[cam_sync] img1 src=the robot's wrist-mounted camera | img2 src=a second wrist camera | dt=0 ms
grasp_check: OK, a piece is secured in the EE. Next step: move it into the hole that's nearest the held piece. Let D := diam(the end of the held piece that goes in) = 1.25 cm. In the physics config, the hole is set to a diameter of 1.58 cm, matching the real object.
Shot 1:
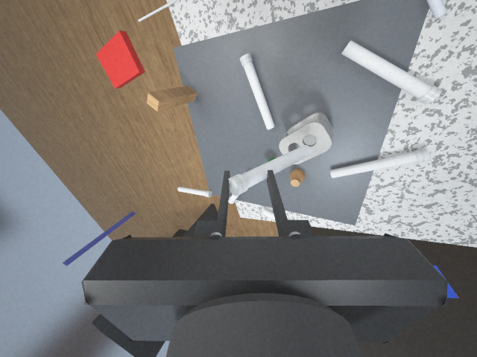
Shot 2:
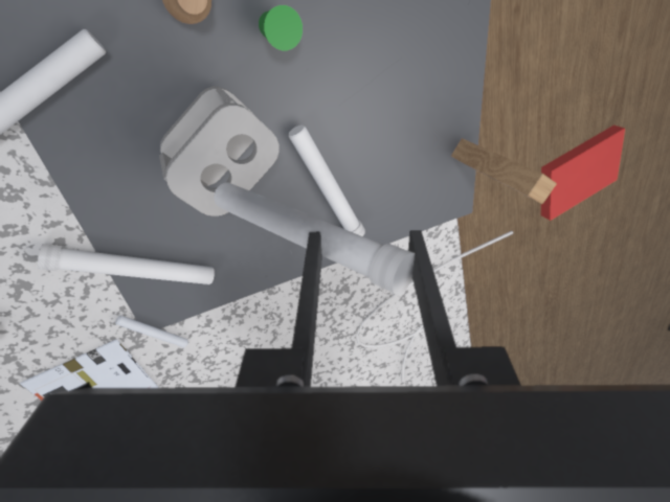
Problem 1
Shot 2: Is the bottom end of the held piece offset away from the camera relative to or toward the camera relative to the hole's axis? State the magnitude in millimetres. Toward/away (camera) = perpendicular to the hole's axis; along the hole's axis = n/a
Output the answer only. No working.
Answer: toward, 1.5 mm

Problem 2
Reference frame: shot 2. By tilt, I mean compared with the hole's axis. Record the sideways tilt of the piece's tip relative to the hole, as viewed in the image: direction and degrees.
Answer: Left, 25°

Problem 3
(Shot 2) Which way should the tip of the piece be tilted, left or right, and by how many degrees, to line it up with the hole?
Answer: Right, 25 degrees
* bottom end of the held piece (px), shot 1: [306, 150]
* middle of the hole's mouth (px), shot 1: [309, 140]
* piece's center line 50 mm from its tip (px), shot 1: [275, 166]
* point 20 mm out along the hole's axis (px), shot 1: [307, 147]
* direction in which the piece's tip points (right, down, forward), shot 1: [0.78, -0.37, 0.51]
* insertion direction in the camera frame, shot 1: [0.43, -0.51, 0.74]
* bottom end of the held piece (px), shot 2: [224, 195]
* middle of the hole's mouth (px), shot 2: [216, 178]
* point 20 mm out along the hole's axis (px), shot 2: [223, 193]
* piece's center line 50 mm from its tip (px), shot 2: [299, 228]
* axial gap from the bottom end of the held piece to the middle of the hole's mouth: 25.5 mm
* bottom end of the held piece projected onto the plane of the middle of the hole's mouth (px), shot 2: [215, 175]
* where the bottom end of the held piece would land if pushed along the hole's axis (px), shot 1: [309, 142]
